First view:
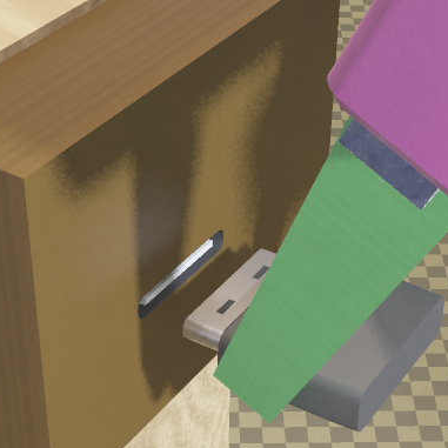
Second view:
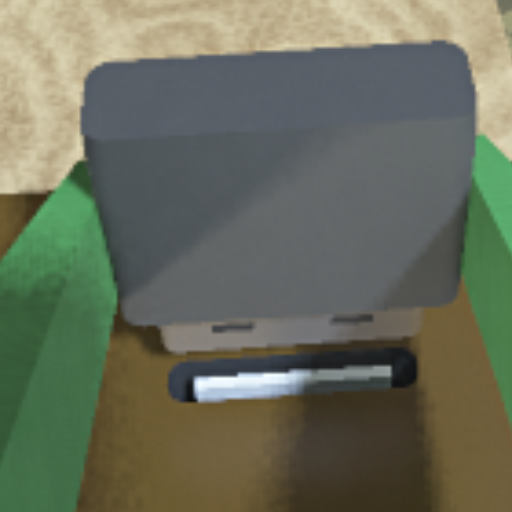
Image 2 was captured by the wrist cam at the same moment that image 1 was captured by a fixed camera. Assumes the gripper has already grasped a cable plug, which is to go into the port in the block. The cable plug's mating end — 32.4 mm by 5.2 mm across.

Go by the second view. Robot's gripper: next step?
It's lined up and straight, so push it straight in.
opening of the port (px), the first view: [182, 273]
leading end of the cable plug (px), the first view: [224, 291]
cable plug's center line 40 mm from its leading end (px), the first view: [390, 357]
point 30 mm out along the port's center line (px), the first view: [301, 320]
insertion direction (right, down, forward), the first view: [-0.86, -0.34, 0.38]
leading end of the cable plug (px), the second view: [292, 327]
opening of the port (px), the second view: [293, 374]
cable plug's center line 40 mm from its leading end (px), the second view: [279, 107]
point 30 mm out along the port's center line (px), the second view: [285, 235]
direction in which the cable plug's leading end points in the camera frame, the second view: [0.03, 0.75, 0.66]
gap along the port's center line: 11 mm
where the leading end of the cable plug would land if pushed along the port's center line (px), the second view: [295, 373]
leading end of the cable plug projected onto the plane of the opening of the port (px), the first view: [181, 274]
